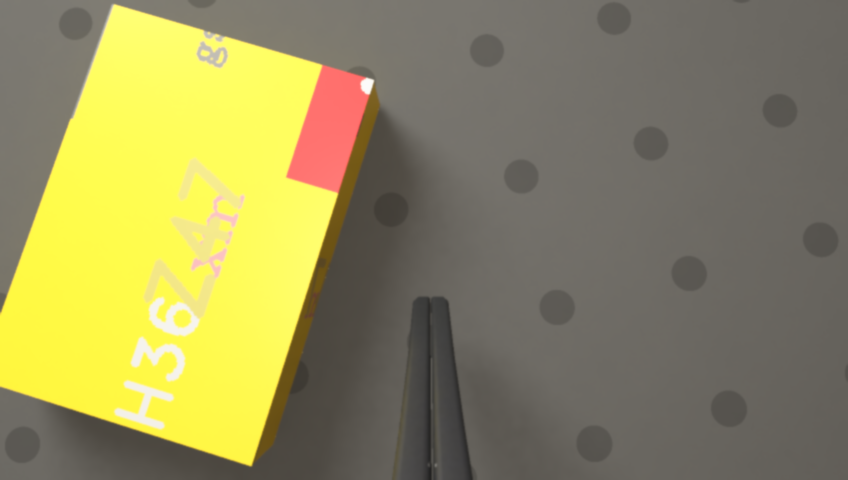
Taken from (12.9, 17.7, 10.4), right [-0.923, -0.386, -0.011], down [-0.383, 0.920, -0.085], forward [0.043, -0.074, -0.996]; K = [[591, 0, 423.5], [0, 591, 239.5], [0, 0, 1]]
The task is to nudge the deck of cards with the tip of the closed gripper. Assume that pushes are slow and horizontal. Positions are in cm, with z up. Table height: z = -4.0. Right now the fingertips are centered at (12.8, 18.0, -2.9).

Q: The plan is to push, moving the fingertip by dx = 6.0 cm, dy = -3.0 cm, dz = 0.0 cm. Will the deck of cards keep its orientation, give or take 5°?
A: No

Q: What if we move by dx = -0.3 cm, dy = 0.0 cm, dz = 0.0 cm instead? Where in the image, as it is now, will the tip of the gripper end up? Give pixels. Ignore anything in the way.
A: (442, 310)
